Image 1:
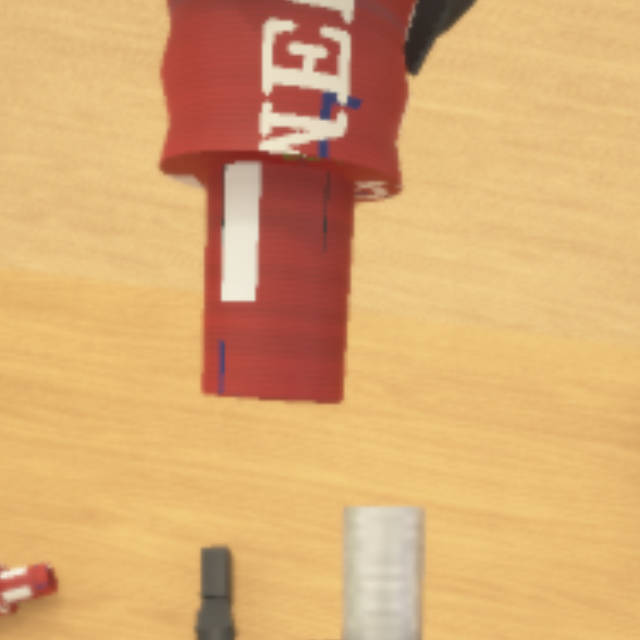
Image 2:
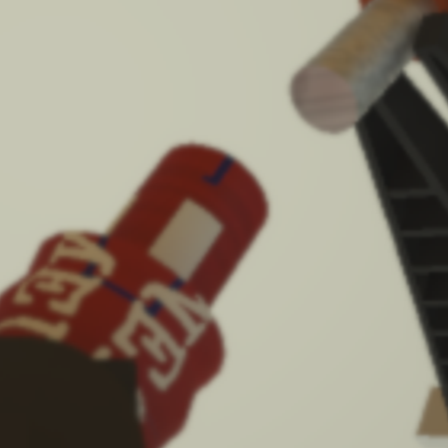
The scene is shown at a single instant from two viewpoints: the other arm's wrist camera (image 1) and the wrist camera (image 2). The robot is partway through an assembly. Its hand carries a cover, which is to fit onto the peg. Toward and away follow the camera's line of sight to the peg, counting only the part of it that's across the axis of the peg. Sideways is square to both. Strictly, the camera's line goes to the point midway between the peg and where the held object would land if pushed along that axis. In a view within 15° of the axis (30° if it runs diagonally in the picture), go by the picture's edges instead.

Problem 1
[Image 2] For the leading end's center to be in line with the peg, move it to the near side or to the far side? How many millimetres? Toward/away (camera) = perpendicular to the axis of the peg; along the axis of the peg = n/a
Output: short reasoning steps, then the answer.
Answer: Image 2: leading end at (214, 189), peg at (323, 100)
Image 1: leading end at (272, 399), peg at (384, 507)
Let g be the gap along the axis, d the offset away from image 2's camera, and s the offset downward in image 2
s ≈ -1.4 mm
In image 2 it looks 14.9 mm out along the axis: 0.68 g + 0.74 d + 0.01 s = 14.9
In image 1 it looks 9.7 mm out along the axis: 1.0 g + 0.01 d + 0.02 s = 9.7
Solving: g = 9.6 mm, d = 11.3 mm
Answer: 11.3 mm to the near side

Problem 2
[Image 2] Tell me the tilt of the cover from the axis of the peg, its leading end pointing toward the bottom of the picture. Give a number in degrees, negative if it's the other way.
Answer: -8
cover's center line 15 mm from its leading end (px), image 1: (280, 226)
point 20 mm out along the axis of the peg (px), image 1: (388, 296)
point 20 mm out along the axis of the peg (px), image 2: (220, 203)
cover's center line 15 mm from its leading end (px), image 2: (145, 286)
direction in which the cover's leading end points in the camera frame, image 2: [0.53, -0.59, 0.61]
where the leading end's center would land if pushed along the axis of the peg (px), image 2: (261, 143)
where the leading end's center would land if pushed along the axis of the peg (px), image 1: (271, 504)

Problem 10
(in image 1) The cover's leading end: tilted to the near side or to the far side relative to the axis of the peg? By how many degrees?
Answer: 8° to the far side
